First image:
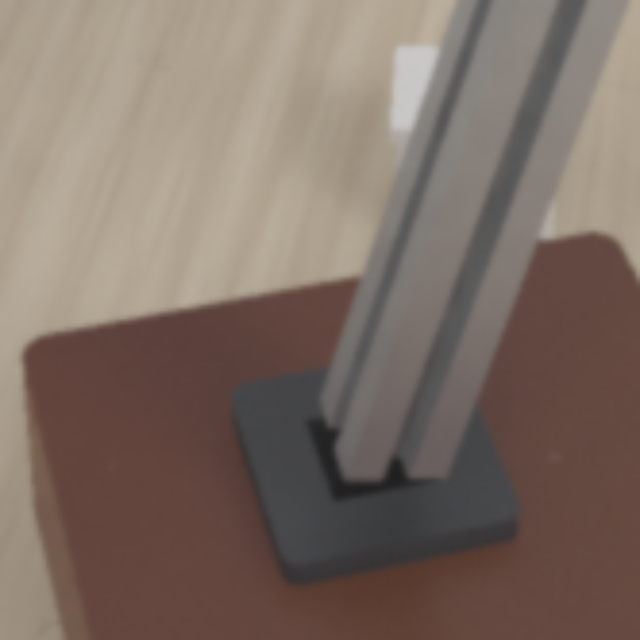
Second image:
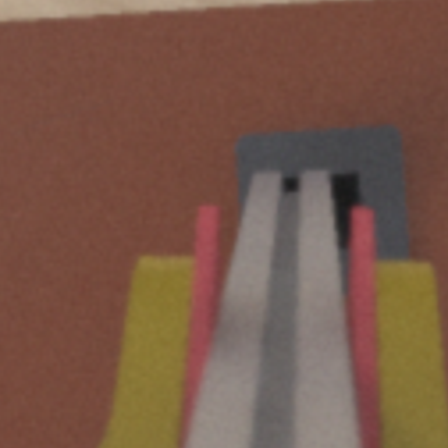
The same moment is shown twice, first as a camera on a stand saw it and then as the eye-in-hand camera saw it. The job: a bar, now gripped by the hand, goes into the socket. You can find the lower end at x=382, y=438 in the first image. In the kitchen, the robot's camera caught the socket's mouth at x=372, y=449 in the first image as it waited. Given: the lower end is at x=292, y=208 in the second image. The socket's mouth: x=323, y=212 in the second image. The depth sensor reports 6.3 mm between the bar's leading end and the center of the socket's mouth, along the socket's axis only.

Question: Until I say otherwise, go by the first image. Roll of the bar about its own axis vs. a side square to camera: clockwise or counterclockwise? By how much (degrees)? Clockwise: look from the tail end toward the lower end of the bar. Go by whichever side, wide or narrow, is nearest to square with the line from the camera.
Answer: counterclockwise, 29 degrees

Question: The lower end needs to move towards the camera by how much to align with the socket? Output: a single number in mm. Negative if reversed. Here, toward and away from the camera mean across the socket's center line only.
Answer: -4.2

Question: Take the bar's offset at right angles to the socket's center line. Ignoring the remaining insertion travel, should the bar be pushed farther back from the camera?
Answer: Yes.

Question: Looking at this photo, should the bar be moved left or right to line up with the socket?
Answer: It should be moved left.

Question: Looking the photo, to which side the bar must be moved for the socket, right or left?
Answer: Left

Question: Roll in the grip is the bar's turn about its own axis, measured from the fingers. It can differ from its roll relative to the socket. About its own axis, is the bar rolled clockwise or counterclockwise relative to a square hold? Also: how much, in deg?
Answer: counterclockwise, 3 degrees

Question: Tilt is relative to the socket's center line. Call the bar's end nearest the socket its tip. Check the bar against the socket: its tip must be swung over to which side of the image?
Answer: Right

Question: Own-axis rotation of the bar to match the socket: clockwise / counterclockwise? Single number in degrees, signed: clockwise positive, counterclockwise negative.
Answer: -2

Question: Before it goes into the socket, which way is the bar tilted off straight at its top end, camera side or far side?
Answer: Far side

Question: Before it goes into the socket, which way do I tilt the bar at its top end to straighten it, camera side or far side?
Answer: Camera side
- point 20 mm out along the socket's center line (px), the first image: x=376, y=301
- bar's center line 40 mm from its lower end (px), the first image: x=500, y=114
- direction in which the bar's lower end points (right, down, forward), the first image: [-0.25, 0.81, 0.53]
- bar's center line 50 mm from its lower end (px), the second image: x=288, y=288
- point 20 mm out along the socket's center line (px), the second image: x=326, y=201
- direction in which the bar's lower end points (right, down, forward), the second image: [-0.02, -0.26, 0.96]
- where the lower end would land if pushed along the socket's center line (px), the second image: x=292, y=212
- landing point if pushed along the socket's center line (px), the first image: x=381, y=483
